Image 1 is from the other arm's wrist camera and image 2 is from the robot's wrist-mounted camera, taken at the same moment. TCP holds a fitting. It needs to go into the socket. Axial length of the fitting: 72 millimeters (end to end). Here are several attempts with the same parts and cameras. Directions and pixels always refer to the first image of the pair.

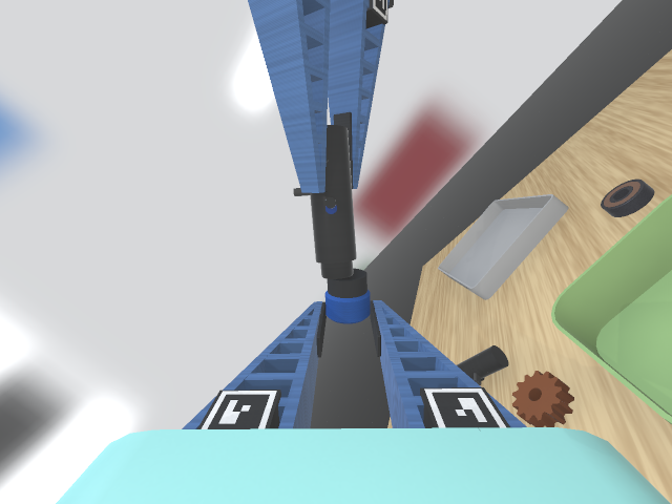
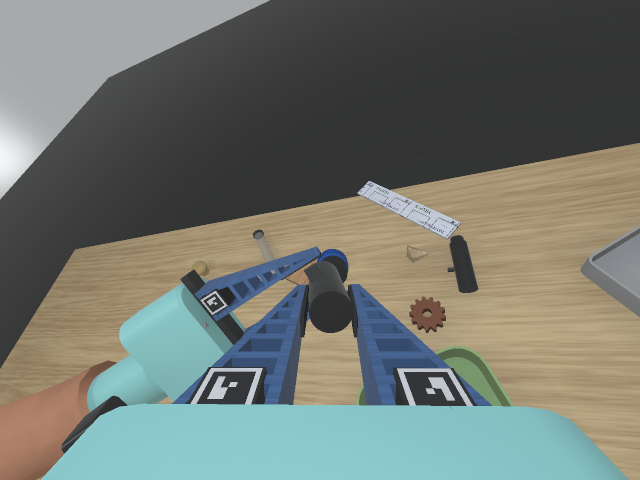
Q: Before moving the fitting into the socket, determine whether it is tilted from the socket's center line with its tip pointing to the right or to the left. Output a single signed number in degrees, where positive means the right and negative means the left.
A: +3
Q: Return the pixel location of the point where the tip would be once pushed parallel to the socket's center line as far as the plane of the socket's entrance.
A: [337, 277]

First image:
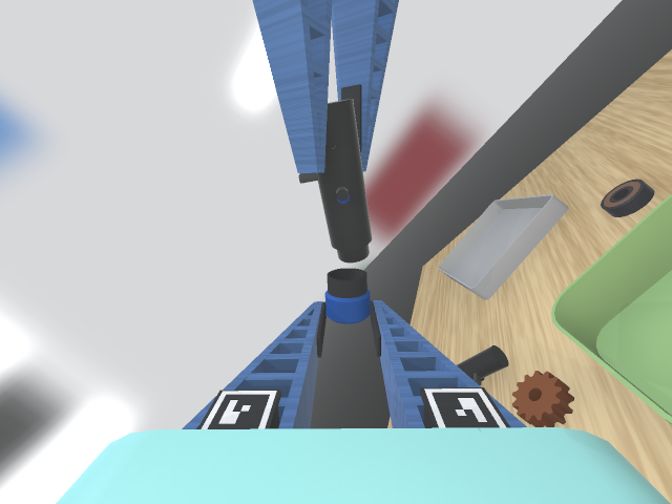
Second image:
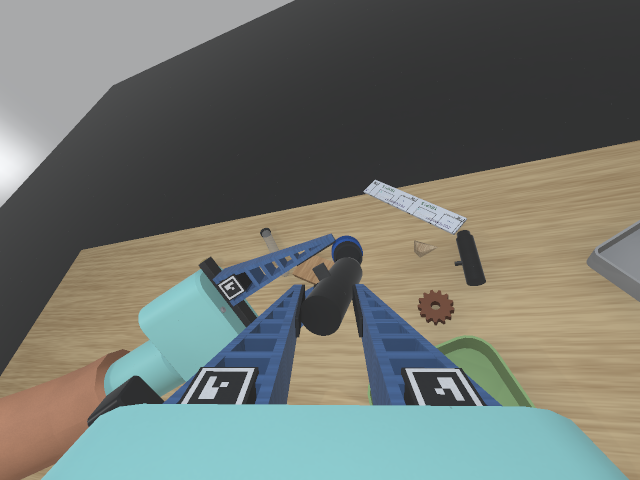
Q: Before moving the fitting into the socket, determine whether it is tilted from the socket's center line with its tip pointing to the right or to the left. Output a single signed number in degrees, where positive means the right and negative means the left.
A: +8
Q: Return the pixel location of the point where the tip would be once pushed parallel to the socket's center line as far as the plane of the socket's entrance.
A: [354, 275]

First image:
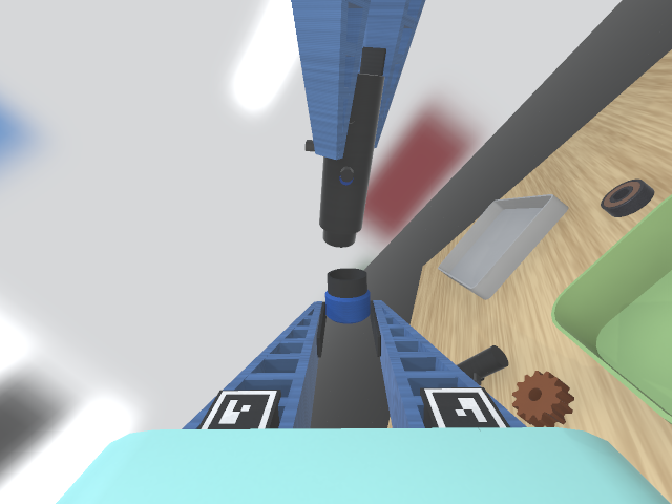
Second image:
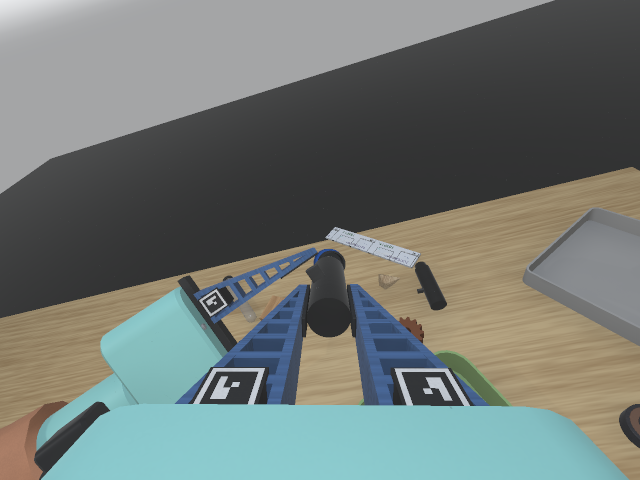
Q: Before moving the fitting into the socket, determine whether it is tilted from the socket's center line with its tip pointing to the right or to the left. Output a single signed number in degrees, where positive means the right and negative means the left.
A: -7
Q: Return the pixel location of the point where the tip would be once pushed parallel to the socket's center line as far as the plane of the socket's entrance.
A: [340, 277]

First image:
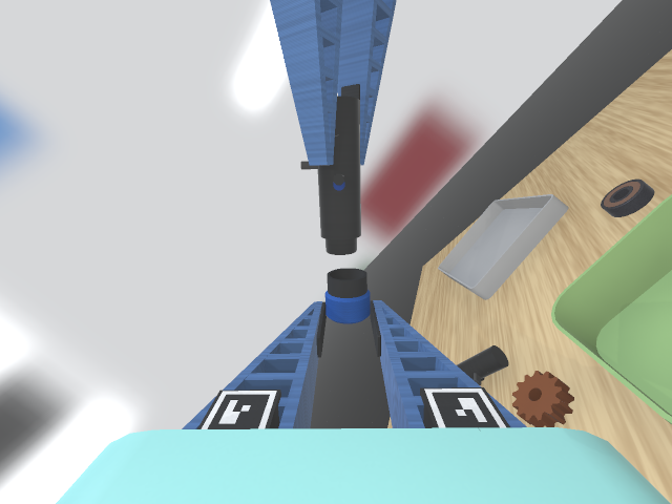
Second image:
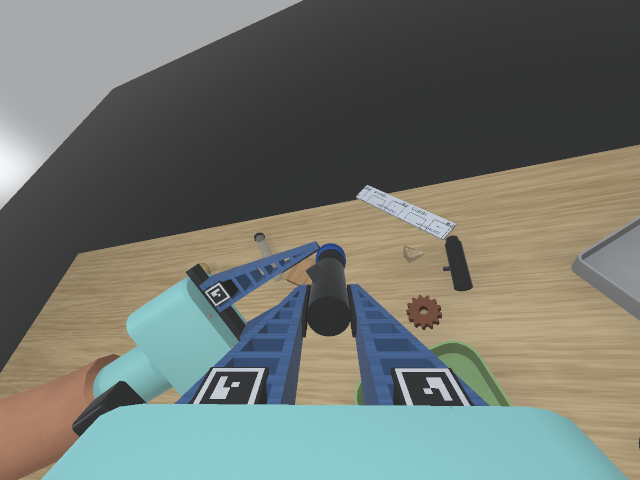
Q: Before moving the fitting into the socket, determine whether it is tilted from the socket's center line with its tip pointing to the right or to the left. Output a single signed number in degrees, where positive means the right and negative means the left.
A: 0
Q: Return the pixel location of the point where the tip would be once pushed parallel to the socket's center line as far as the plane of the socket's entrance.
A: [342, 274]

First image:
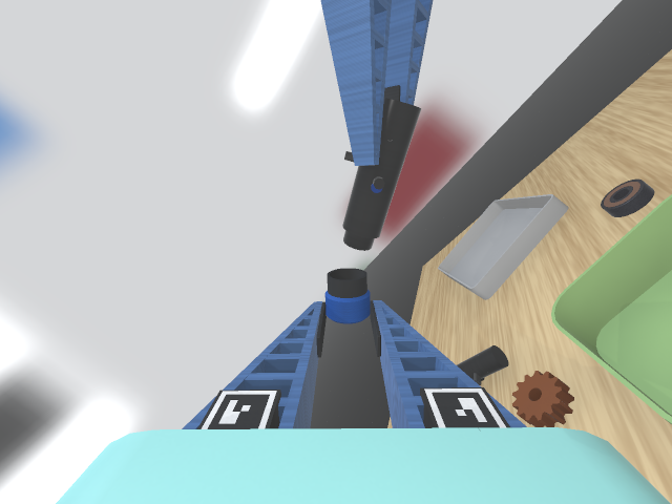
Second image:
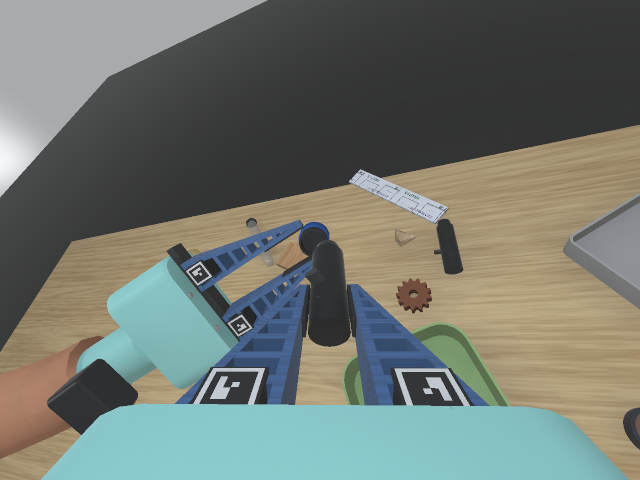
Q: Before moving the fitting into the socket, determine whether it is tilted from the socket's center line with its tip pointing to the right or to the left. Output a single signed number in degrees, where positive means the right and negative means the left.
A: -16
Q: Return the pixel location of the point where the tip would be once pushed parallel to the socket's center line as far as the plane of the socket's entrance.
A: [357, 268]
